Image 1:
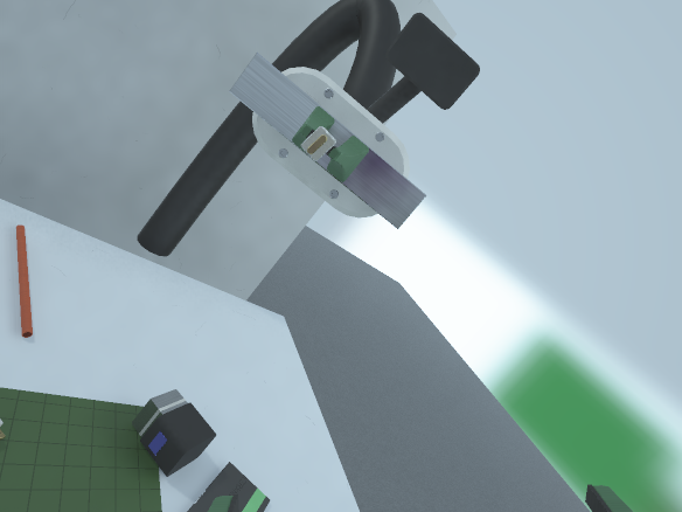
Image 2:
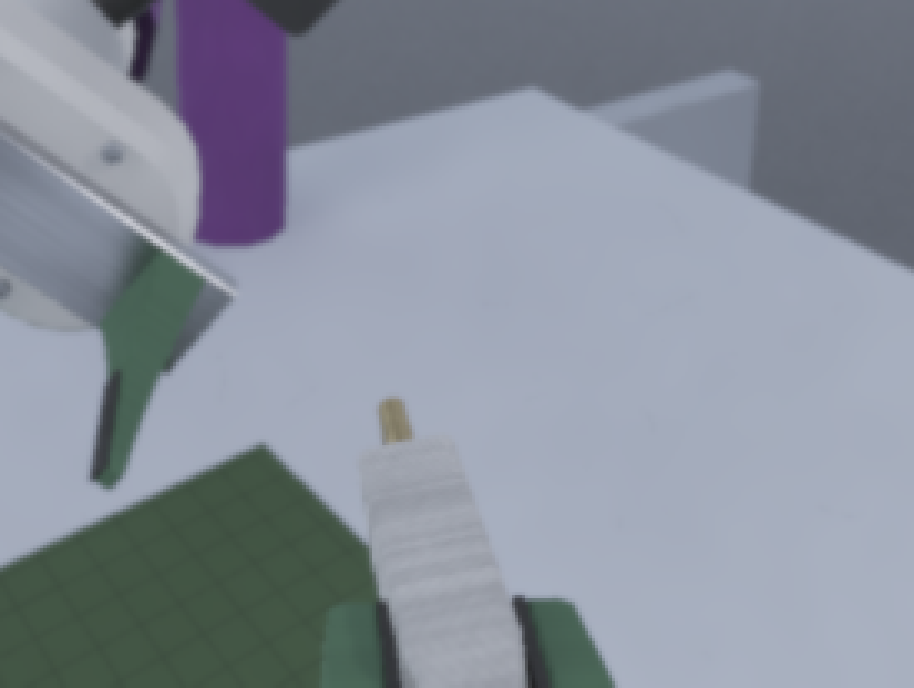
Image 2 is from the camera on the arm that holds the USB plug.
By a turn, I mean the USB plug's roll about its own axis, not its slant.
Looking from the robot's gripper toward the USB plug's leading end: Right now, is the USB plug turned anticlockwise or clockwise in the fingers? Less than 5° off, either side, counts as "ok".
anticlockwise
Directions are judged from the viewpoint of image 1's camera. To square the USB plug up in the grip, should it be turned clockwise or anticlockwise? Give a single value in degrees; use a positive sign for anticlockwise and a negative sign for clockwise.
9
